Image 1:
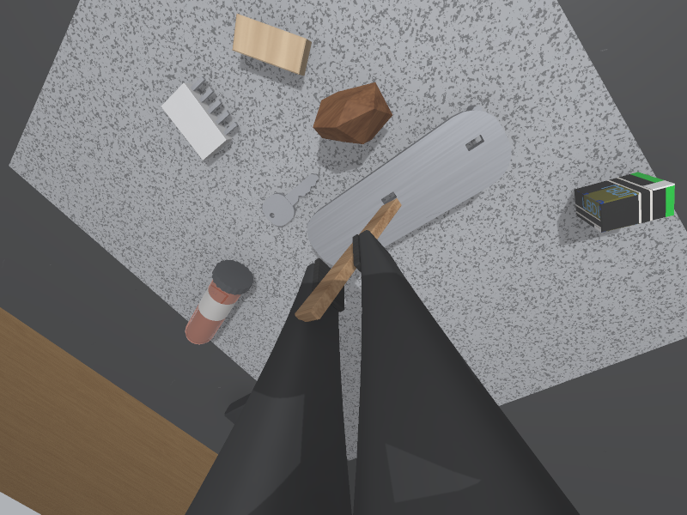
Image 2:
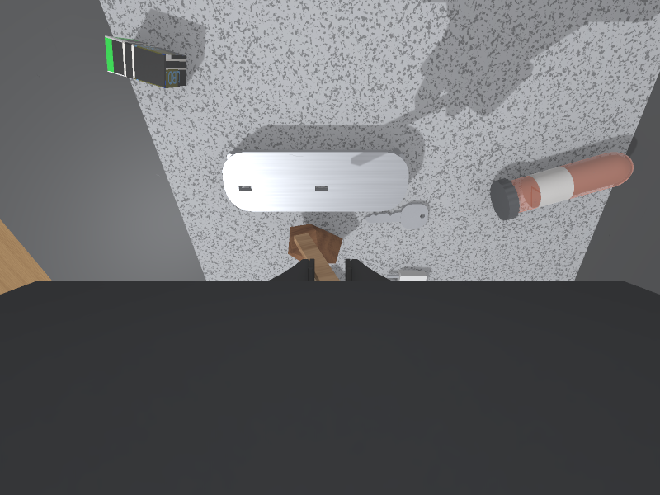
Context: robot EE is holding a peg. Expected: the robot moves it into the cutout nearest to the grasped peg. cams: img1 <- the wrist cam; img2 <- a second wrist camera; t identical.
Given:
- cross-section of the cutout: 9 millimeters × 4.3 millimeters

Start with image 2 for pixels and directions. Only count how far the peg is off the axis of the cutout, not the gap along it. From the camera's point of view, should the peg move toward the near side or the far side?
Toward the near side.

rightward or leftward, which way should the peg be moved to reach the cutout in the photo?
rightward

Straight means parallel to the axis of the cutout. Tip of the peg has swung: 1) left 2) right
1

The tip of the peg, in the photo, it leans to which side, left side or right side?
left
